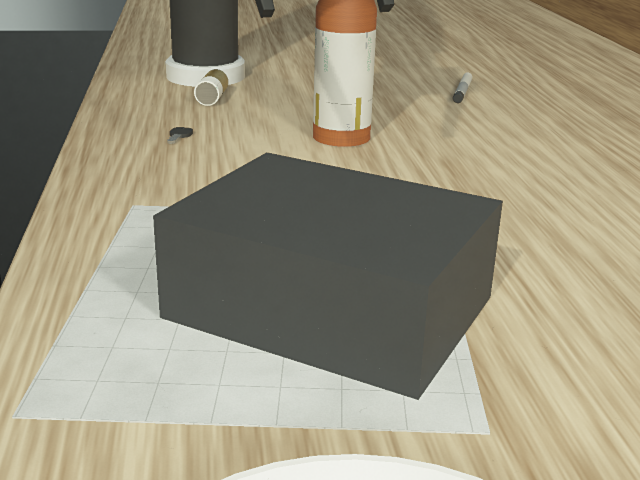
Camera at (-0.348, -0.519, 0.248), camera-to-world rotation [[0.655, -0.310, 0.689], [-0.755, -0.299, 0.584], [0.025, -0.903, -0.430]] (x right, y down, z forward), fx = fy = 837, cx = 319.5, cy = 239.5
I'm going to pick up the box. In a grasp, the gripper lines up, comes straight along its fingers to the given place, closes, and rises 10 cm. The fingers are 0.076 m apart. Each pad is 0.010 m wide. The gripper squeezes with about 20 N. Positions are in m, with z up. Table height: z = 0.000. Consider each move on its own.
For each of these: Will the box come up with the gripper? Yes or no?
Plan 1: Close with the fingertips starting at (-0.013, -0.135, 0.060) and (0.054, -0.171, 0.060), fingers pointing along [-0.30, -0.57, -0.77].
No
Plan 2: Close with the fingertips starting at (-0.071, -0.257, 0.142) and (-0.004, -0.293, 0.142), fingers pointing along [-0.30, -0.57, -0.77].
No
